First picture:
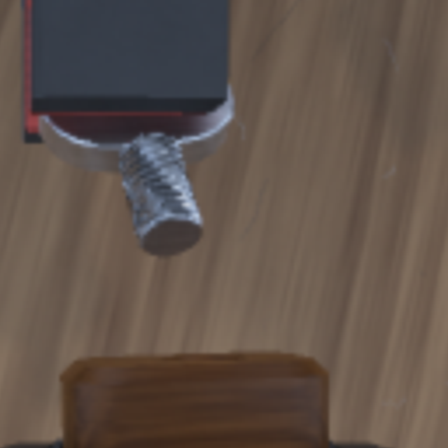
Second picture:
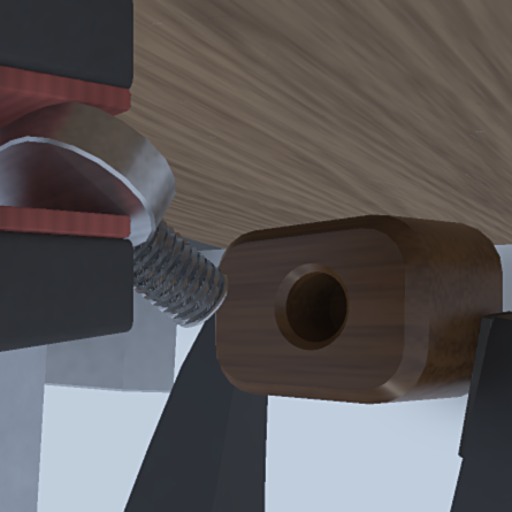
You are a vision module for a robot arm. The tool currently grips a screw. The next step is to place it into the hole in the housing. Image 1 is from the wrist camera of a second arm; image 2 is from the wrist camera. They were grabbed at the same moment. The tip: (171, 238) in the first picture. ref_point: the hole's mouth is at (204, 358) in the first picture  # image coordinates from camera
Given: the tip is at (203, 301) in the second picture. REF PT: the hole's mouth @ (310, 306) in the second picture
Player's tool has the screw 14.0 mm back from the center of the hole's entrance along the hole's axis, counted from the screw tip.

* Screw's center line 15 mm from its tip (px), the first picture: (146, 144)
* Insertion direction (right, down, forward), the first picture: [0.02, 0.99, 0.17]
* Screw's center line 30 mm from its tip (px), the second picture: (6, 136)
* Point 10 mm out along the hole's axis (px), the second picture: (251, 306)
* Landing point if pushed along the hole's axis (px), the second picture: (285, 302)
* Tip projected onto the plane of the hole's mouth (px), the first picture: (173, 358)
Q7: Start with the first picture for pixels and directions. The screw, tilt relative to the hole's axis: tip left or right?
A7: Right
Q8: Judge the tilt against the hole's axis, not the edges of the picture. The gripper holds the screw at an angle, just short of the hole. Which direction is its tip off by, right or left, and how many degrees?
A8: Right, 12 degrees
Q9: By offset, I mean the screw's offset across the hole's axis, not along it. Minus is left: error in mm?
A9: -3.5 mm
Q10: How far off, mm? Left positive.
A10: 3.5 mm
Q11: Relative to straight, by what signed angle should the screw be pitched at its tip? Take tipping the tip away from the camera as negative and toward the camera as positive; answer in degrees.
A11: -33°
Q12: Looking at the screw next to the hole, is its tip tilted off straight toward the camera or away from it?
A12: Its tip is tilted off toward the camera.
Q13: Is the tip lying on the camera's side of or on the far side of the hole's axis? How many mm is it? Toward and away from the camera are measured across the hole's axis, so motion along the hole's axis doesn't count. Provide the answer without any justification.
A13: Camera's side, 0.1 mm
